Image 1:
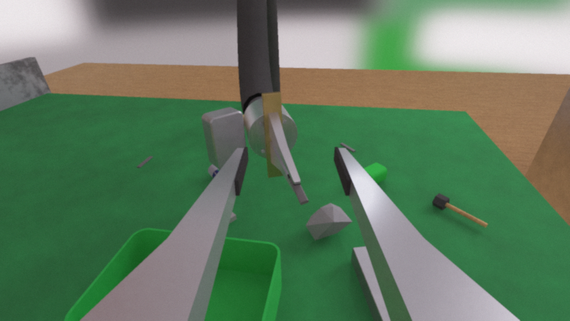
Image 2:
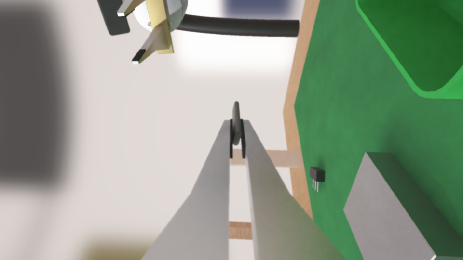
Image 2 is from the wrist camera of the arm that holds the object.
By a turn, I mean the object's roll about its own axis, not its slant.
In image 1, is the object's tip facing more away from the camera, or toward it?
Toward
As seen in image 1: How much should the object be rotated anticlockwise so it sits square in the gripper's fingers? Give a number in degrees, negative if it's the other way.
-13
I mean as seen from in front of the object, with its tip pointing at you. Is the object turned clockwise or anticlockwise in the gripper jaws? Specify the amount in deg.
13° anticlockwise
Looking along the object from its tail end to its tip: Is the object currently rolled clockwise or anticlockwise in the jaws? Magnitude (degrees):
13° clockwise
